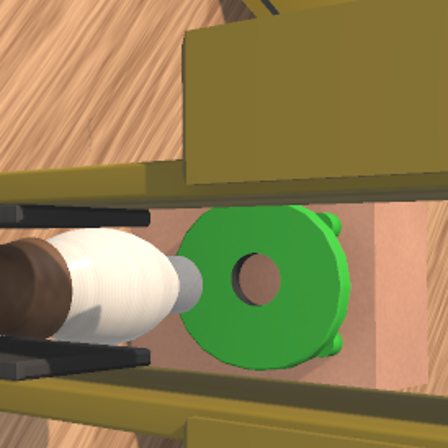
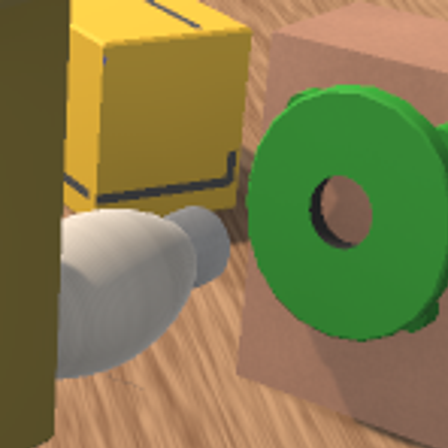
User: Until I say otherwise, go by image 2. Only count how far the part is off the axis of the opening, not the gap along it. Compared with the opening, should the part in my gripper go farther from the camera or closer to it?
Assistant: It should go farther from the camera.
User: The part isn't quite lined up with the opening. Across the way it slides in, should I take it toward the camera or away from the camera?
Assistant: away
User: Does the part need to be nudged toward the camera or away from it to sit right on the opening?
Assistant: Away from it
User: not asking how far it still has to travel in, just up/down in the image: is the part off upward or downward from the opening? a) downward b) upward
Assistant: b
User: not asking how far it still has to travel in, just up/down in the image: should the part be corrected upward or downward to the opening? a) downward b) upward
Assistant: a
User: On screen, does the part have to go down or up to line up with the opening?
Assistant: Down
